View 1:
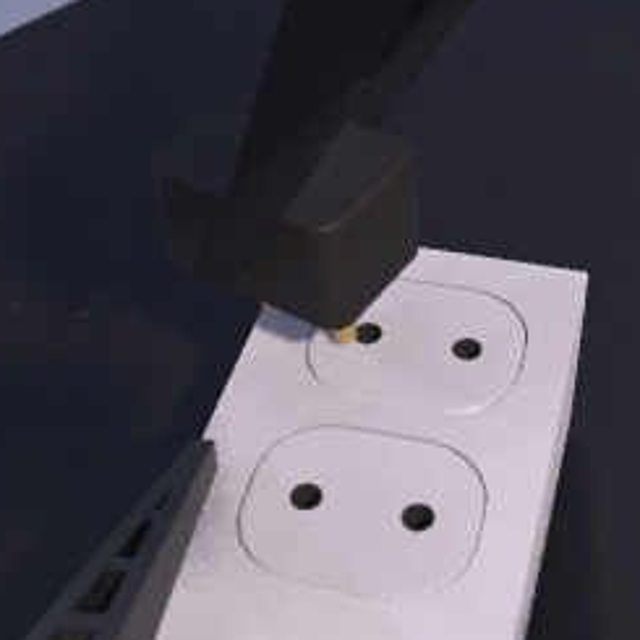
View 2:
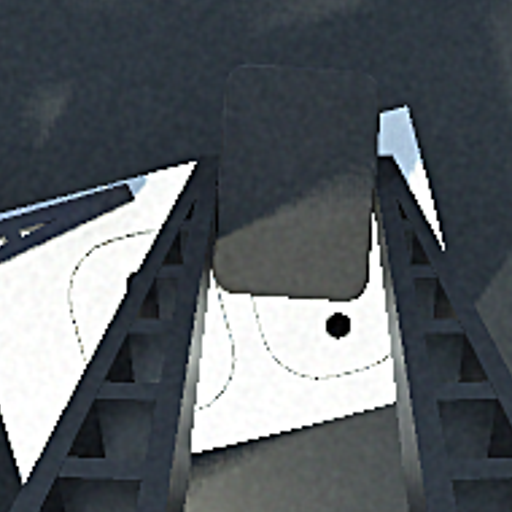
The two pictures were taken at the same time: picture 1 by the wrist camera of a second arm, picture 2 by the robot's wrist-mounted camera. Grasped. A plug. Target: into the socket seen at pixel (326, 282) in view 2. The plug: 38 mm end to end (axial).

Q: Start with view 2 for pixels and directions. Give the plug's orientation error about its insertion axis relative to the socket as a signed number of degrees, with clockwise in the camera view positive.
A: 19°
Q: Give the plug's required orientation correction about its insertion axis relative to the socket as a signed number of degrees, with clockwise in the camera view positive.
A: -19°
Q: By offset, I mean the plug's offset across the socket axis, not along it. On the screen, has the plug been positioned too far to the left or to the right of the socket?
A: It has been positioned too far to the left.
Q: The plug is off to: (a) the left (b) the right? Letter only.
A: a
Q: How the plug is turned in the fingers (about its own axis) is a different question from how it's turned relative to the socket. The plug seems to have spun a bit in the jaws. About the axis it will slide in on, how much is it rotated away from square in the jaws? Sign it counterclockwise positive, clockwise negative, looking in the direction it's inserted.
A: -4°
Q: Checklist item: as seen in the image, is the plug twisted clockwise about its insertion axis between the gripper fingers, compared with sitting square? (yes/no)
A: Yes
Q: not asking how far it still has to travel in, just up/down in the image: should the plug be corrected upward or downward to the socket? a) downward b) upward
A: a
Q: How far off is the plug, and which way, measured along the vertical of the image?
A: 20.5 mm toward the top
